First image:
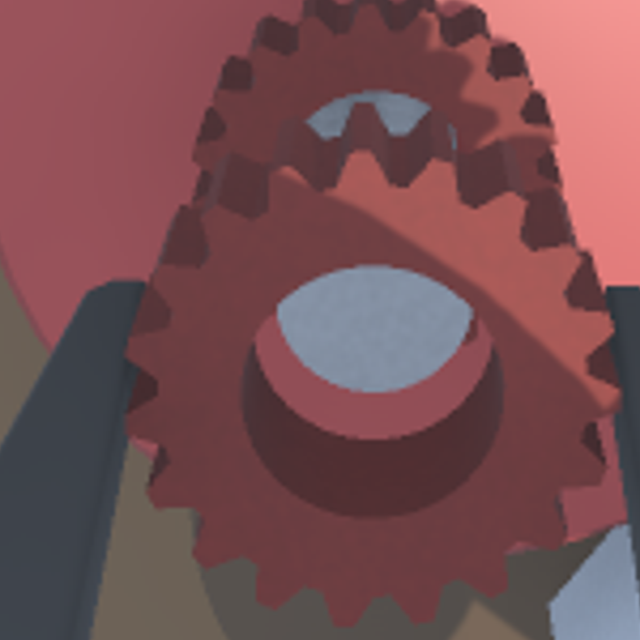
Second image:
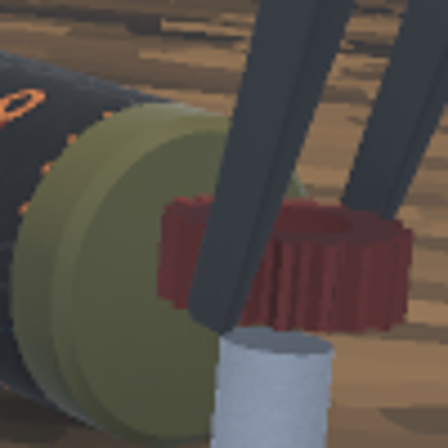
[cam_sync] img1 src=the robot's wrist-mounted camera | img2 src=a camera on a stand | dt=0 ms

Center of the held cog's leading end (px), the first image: (374, 324)
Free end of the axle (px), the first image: (374, 297)
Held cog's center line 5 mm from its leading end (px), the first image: (373, 360)
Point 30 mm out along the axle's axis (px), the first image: (369, 558)
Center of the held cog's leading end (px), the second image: (280, 304)
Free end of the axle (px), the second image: (277, 340)
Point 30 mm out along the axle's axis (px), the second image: (302, 64)
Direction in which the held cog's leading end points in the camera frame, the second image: [-0.08, 1.00, 0.05]
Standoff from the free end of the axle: 4.0 mm
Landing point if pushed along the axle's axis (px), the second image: (277, 340)
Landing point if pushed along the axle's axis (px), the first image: (374, 297)
